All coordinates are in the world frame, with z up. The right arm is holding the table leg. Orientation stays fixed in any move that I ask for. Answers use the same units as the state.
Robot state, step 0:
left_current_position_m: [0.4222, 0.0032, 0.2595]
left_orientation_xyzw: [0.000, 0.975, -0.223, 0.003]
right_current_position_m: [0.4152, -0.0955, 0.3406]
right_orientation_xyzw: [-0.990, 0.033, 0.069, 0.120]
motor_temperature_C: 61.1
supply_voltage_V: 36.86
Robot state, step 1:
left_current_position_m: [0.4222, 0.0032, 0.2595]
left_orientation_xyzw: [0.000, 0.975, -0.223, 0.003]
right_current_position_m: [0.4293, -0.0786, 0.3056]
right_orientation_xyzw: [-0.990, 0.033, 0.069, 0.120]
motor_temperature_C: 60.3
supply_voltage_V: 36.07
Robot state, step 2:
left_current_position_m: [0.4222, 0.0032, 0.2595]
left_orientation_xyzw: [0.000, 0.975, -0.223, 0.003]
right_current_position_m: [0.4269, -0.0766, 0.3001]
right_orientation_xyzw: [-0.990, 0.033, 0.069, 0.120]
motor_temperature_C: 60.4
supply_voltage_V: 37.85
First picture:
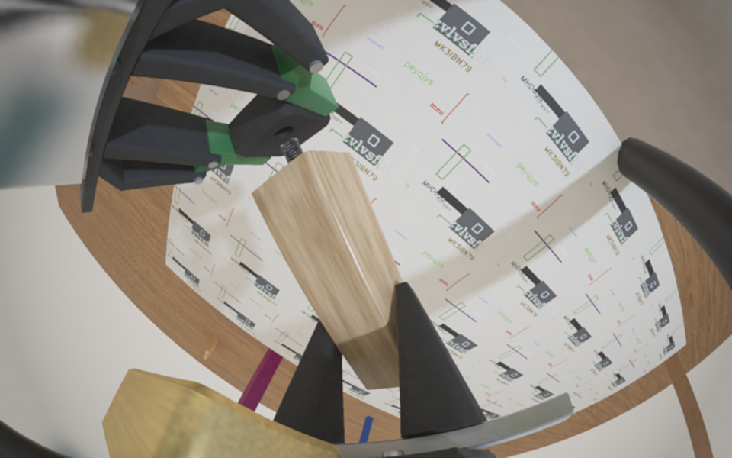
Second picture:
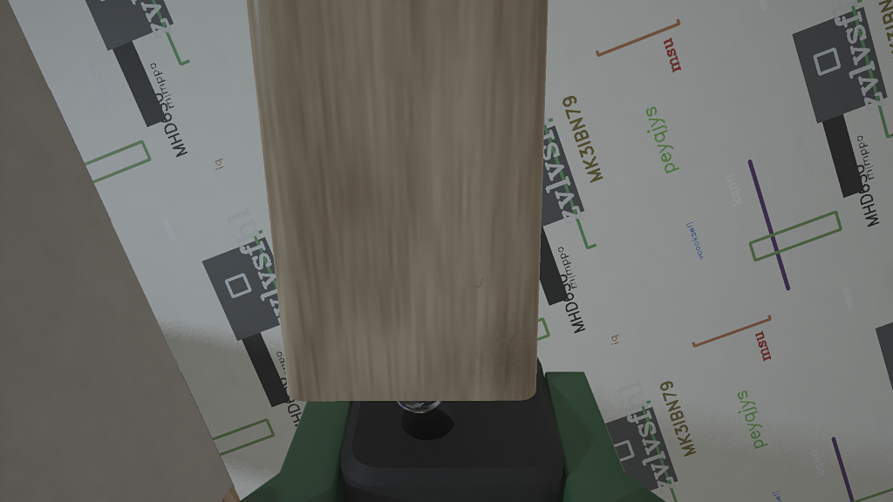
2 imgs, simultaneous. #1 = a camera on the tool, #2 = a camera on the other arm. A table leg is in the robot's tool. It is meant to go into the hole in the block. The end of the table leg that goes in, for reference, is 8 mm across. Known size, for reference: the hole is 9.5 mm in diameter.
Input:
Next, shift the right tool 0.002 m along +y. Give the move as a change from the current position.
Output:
[0.0000, 0.0020, 0.0000]
